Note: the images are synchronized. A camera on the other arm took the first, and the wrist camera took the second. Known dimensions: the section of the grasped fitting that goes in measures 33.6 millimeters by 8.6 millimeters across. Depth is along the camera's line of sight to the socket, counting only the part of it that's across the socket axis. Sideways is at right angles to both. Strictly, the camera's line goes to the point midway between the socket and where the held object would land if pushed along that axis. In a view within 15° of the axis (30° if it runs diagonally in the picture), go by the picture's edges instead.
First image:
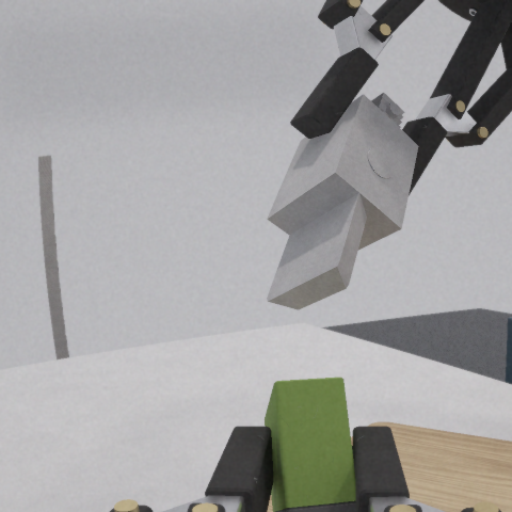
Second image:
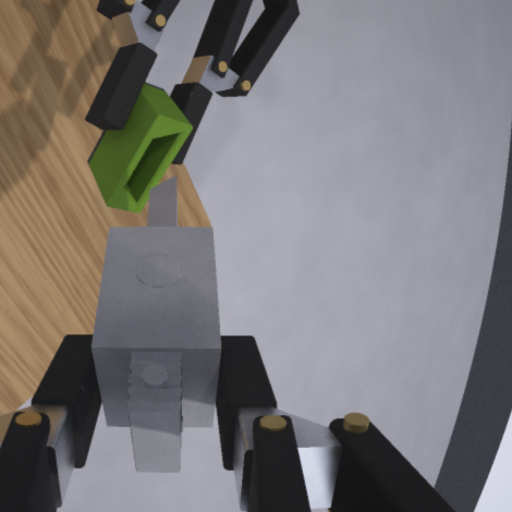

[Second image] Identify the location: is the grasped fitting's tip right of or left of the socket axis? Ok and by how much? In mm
Left, 3.6 mm
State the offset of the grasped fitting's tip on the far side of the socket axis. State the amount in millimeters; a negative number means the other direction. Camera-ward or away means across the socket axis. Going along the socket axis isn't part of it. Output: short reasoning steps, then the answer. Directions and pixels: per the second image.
The second image: tip at (164, 215), socket at (148, 167)
The first image: tip at (310, 292), socket at (298, 400)
Let g be the gap along the axis, d the offset away from the second image's camera, and s the offset to the right in the second image
s ≈ -3.6 mm
In the second image it looks 16.3 mm out along the axis: 0.65 g + 0.76 d + 0.01 s = 16.3
In the first image it looks 30.1 mm out along the axis: 0.97 g - 0.11 d + 0.19 s = 30.1
Solving: g = 31.2 mm, d = -5.1 mm
Final answer: -5.1
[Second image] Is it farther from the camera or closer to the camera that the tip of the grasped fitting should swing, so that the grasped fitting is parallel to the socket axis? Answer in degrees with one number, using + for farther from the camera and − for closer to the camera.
-13
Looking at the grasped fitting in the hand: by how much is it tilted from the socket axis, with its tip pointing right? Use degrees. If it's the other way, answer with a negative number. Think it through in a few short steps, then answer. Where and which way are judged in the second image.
Tip at (164, 215)
50 mm back along its center line: (160, 331)
If it were straight, that would be at (227, 332)
The difference has a component of 56.7 px left
At about 3.75 px/mm, that's 56.7 / 3.75 = 15.1 mm
Its tail end leans asin(15.1 / 50) = 18° that way, so its tip points right
Final answer: 18
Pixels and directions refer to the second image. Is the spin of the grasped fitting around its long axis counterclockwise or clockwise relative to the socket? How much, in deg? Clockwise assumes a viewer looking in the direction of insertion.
Counterclockwise, 31 degrees
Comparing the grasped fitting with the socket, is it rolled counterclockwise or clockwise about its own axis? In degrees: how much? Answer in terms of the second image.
Counterclockwise, 31 degrees
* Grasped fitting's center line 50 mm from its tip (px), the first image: (347, 175)
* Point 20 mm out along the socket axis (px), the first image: (291, 329)
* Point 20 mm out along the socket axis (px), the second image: (167, 199)
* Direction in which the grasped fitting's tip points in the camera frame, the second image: [0.02, -0.71, 0.70]
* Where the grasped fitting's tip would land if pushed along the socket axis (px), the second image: (135, 162)
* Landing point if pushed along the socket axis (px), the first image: (321, 398)
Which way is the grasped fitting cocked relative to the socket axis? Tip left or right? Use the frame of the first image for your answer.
Left
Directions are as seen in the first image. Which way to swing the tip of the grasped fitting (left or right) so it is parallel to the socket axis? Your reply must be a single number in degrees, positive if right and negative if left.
20
